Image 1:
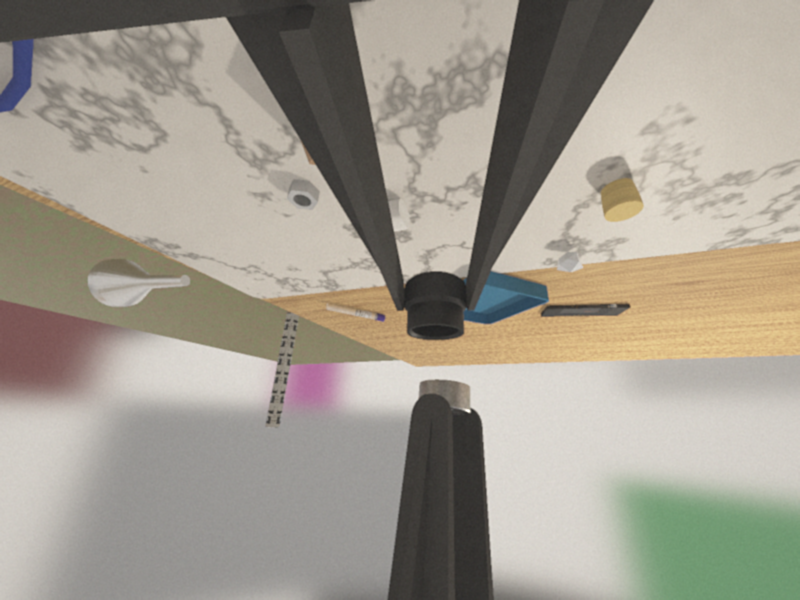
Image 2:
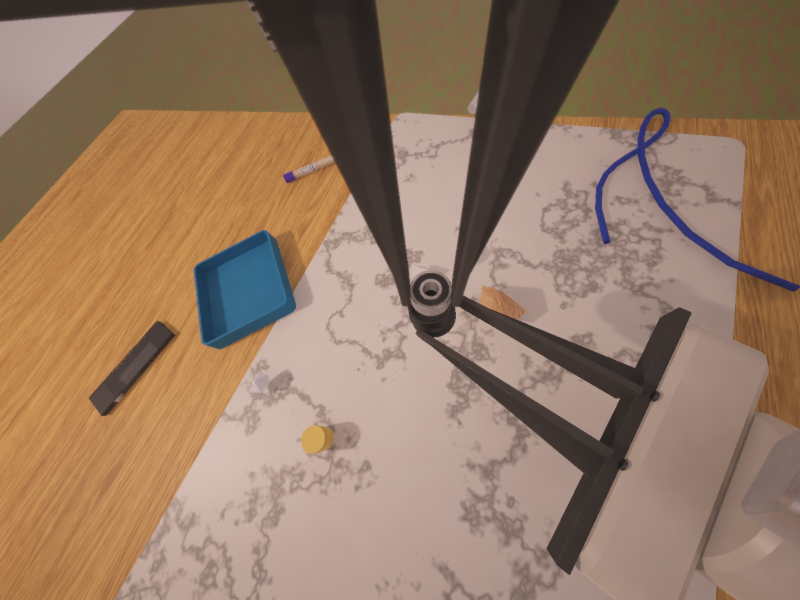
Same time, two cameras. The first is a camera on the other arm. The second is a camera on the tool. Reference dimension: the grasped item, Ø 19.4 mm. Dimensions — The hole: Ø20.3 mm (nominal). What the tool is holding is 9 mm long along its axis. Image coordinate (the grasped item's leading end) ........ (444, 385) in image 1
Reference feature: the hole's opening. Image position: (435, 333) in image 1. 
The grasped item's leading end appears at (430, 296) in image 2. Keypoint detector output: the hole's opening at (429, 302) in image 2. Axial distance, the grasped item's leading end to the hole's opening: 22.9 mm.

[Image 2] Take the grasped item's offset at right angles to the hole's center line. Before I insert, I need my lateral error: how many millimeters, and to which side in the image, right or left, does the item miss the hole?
1.6 mm, right
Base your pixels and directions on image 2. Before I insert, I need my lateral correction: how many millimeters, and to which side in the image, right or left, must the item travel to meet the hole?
1.6 mm, left
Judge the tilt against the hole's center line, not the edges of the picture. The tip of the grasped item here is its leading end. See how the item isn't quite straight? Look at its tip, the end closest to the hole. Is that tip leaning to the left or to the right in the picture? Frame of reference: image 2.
Left
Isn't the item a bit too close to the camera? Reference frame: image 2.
Yes
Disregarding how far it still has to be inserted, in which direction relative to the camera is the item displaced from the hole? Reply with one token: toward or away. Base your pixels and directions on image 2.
toward
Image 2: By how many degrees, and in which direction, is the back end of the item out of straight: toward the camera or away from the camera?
2.2°, toward the camera
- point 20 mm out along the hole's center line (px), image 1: (435, 380)
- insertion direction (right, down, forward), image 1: [0.03, -0.92, 0.38]
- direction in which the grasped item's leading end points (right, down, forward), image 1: [0.10, -0.88, 0.47]
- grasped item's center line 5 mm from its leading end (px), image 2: (430, 292)
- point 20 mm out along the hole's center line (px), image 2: (424, 287)
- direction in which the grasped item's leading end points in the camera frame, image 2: [0.08, 0.38, 0.92]
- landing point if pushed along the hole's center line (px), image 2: (435, 313)
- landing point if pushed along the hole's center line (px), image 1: (443, 328)
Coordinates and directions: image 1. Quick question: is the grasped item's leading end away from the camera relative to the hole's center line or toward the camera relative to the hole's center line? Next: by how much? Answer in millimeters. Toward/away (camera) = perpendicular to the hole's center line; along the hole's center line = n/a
6.4 mm toward
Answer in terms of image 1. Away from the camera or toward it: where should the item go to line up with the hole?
Away from it
